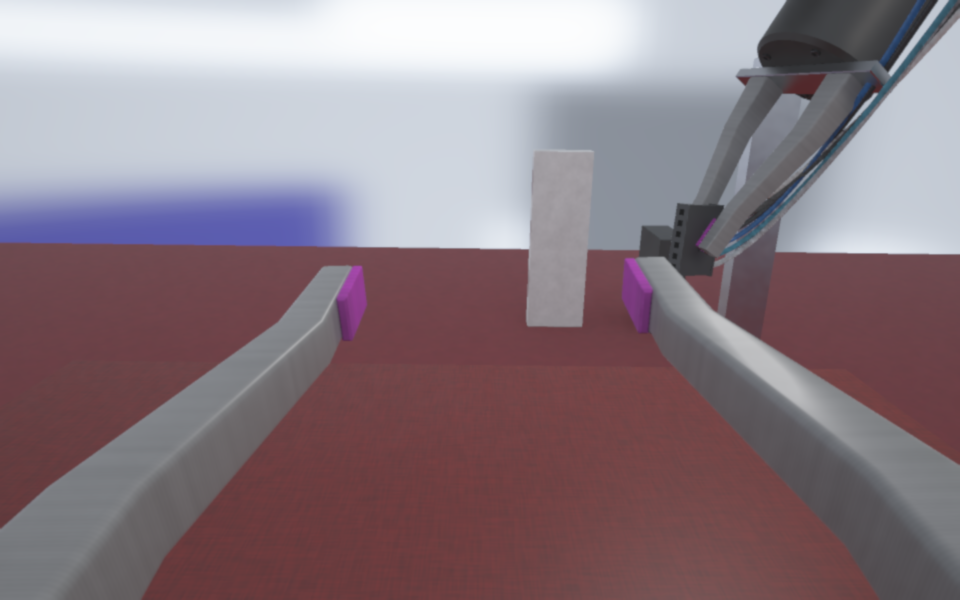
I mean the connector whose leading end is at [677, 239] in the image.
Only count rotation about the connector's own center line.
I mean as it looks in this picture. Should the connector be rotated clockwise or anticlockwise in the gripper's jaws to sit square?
clockwise
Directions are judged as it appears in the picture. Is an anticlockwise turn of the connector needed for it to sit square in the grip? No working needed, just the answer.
no
